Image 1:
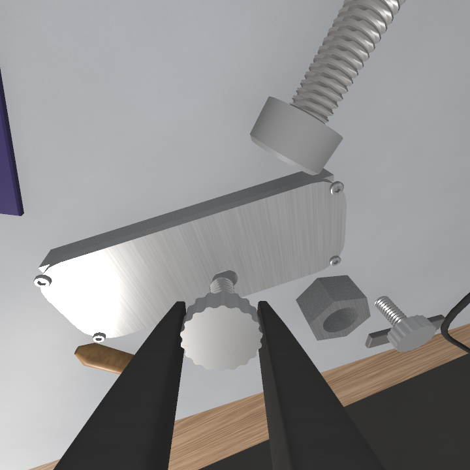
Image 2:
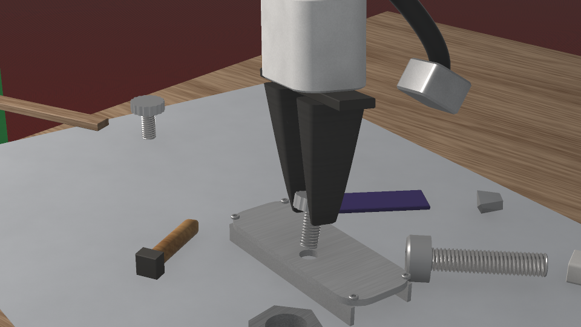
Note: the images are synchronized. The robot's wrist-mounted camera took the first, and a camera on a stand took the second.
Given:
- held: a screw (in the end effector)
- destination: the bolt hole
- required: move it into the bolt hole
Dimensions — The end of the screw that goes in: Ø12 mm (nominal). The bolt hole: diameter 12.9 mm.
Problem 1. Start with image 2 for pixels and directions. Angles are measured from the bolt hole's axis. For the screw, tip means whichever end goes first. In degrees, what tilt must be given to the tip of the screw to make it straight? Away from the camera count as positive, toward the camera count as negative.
+14°
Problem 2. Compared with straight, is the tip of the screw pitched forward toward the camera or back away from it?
The tip is pitched forward toward the camera.
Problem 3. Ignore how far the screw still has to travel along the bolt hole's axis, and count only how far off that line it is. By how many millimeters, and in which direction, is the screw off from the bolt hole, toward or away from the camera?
2.4 mm away from the camera
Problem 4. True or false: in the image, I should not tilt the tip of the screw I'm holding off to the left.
True
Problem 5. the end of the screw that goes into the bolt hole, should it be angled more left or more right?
right
